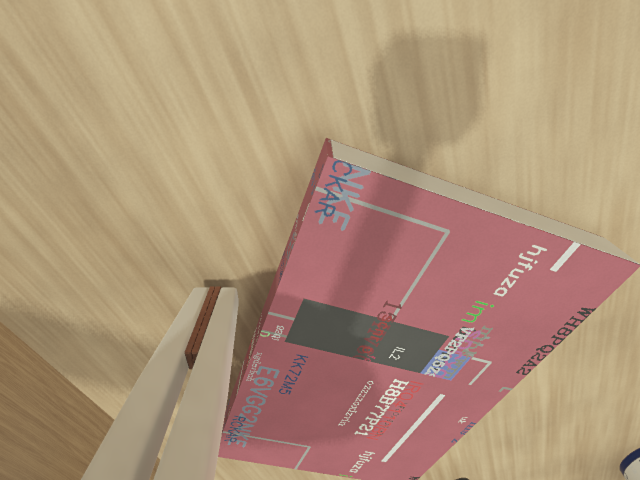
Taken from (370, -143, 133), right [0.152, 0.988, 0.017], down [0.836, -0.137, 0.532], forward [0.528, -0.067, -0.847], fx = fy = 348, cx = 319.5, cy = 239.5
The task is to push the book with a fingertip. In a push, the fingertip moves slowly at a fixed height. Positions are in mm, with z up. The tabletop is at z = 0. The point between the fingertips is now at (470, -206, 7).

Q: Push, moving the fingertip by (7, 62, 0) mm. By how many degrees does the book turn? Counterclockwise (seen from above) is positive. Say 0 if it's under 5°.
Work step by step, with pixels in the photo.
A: The push goes from (217, 293) to (348, 288).
In the photo, it goes mostly right.
The center of mass is at (379, 362). Projected to the push's height, it's at (378, 356).
The push's line passes above the center of mass.
Pushing right, above the center of mass, turns it clockwise.
Answer: -20
